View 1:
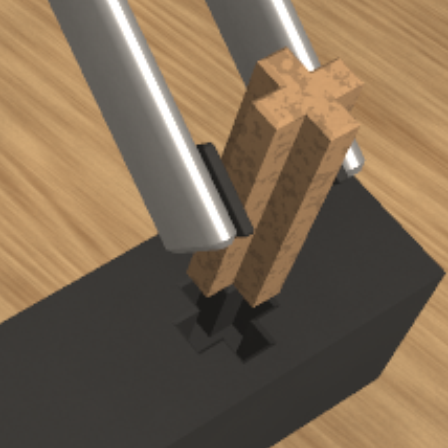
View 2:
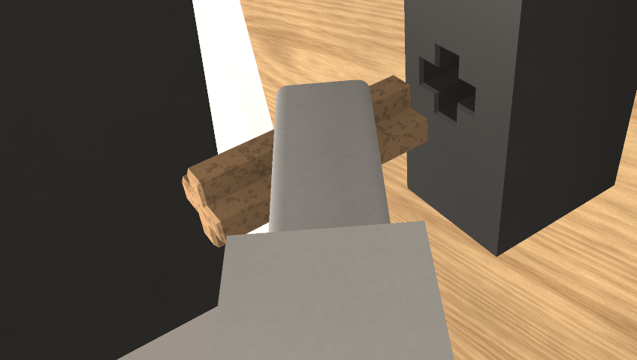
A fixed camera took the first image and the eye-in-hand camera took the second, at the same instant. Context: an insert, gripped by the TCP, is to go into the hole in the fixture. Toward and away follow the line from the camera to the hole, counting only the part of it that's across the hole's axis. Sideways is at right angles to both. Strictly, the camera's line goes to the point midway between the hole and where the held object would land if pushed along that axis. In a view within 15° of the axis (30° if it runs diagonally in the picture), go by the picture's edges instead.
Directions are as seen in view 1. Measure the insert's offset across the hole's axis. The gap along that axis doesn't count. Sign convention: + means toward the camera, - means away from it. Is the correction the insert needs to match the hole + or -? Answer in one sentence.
The correction is +.
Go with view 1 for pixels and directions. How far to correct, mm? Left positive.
-1.9 mm
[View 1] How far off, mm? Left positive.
1.9 mm
